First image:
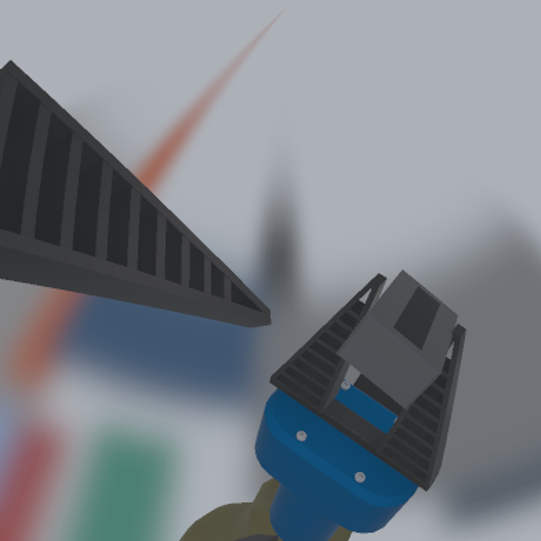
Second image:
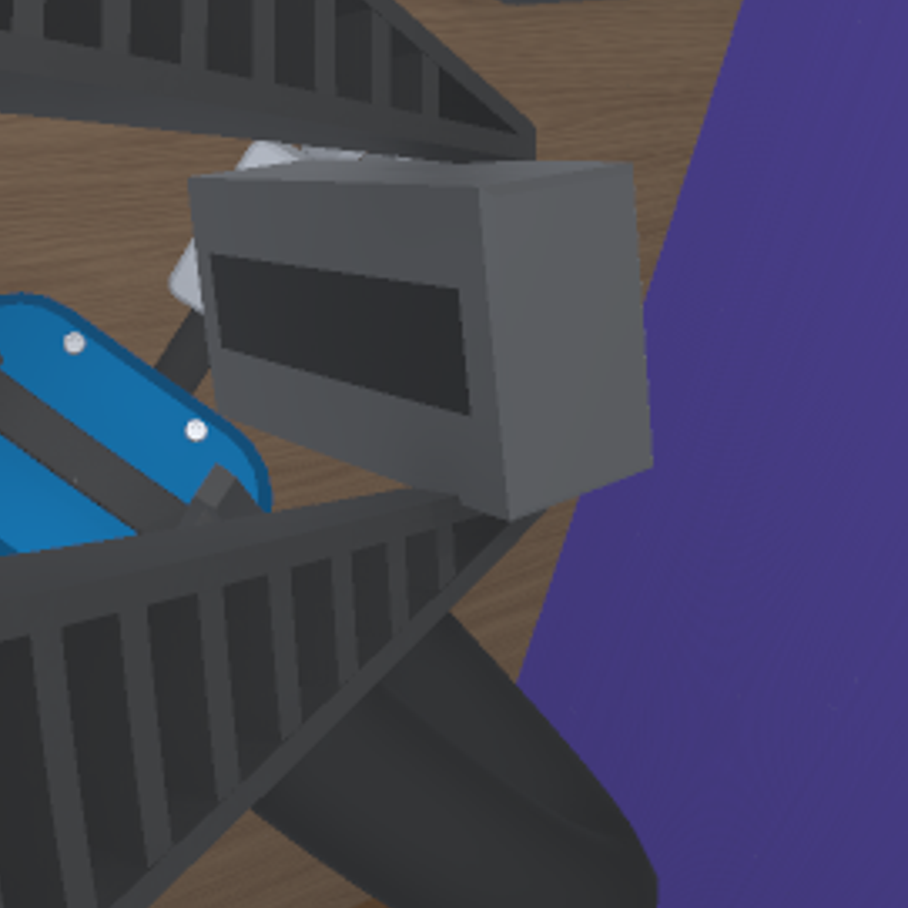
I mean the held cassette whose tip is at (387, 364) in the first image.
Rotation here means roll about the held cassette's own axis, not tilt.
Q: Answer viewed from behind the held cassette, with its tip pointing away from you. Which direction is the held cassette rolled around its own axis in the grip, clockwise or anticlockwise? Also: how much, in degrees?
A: anticlockwise, 10°
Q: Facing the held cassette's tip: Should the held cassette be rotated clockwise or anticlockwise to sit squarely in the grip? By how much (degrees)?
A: anticlockwise, 10°
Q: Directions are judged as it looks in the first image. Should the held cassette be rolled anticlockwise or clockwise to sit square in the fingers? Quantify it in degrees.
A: anticlockwise, 10°
